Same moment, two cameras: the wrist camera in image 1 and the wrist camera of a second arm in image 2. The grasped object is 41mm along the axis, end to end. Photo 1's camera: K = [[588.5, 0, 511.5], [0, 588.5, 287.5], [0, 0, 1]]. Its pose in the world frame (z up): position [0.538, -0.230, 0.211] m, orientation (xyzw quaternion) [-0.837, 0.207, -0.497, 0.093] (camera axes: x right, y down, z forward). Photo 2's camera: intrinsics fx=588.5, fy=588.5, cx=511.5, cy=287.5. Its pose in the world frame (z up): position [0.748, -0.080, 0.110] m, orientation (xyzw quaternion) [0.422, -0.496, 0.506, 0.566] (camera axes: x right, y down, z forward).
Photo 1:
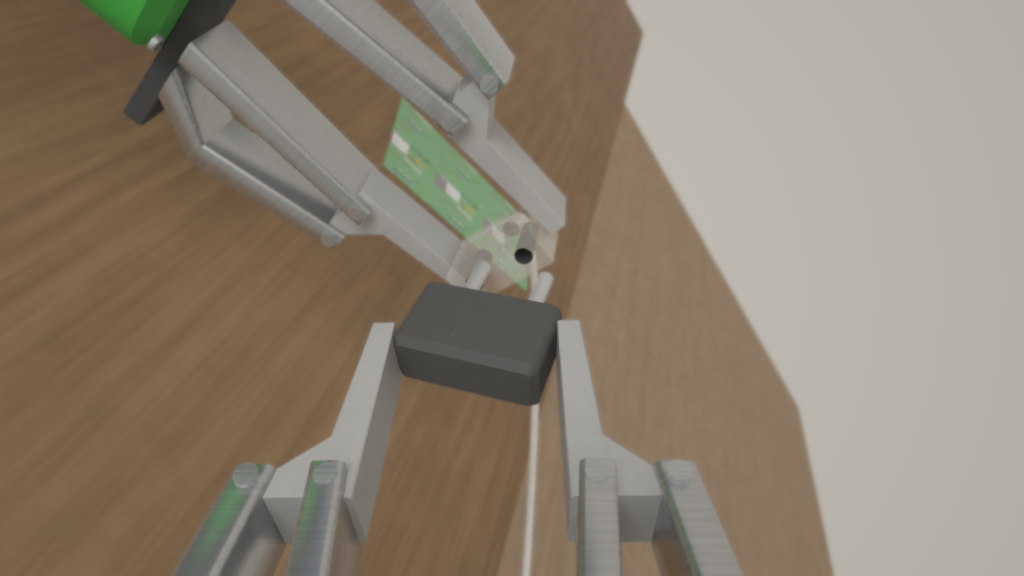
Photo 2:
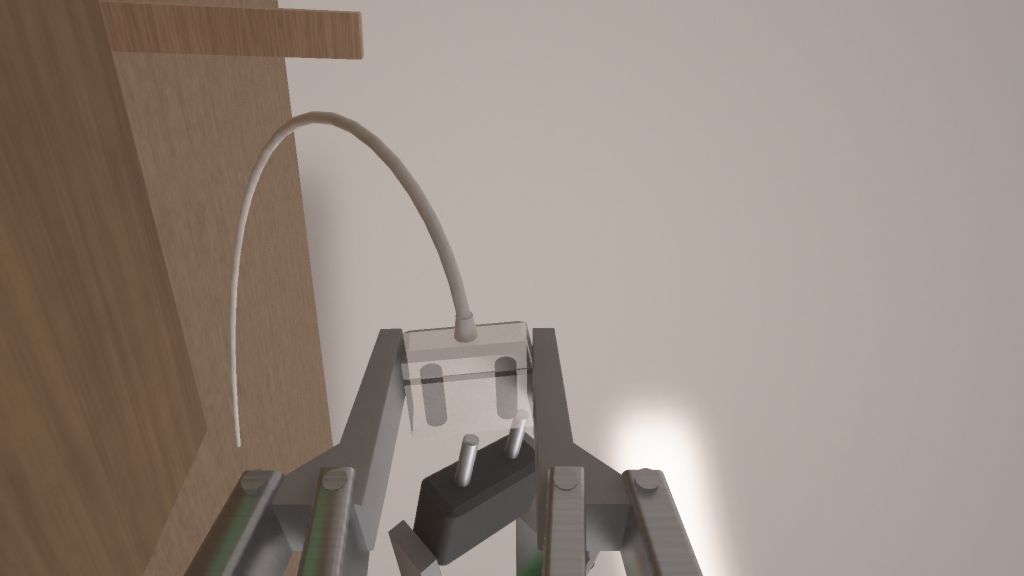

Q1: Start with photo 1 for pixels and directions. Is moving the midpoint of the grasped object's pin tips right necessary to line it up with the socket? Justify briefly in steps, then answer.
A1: Tip at x=515, y=271, socket at x=498, y=270
Gap along the axis ≈ 5.2 mm
Pushed straight in, it lands at x=517, y=262
Its miss has a component of 16.1 px right
Scale that way ≈ 3.34 px/mm
Offset = 16.1 / 3.34 = 4.8 mm
Answer: No
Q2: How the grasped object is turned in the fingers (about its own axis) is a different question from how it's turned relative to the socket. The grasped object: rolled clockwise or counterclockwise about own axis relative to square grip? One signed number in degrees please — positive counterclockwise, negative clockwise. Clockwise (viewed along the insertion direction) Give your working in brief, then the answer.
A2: Across its tip, its midline runs from x=477, y=264 to x=553, y=278
Square in the fingers, that would run from x=477, y=263 to x=553, y=278
So it's rolled about 1° counterclockwise
Answer: 1
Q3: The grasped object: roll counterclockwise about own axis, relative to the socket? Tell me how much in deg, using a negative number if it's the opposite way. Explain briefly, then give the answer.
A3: Across its tip, its midline runs from x=477, y=264 to x=553, y=278
Matched to the socket, that would run from x=486, y=283 to x=546, y=258
So it's rolled about 36° clockwise
Answer: -36
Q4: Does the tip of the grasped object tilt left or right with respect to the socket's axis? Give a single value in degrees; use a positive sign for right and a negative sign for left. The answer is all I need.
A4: 8
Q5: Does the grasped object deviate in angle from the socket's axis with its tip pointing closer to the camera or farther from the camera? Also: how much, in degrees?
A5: 10° closer
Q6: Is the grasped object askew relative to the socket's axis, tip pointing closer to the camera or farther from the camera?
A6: Closer
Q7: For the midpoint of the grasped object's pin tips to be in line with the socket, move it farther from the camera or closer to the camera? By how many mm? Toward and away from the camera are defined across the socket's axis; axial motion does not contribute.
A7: 4.9 mm farther
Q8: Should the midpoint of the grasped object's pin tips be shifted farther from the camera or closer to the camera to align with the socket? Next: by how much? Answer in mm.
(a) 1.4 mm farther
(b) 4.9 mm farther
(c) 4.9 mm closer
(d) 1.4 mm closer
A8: b
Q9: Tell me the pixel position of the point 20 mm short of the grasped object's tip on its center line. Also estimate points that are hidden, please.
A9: x=491, y=317
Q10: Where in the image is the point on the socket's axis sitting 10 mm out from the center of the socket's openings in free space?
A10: x=492, y=288
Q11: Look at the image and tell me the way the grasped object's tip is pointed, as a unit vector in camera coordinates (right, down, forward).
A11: [0.32, -0.64, 0.70]
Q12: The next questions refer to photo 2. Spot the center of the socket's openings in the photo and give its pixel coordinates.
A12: x=472, y=415
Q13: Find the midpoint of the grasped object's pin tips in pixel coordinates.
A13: x=497, y=425
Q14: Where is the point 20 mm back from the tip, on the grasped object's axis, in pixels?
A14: x=485, y=475
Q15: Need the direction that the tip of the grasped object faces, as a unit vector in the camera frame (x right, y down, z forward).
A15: [0.20, -0.85, -0.49]
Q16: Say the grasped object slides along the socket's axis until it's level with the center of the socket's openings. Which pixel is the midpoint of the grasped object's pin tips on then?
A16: x=497, y=411
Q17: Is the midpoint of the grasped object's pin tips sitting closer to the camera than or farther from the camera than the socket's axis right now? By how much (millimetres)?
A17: 0.9 mm farther
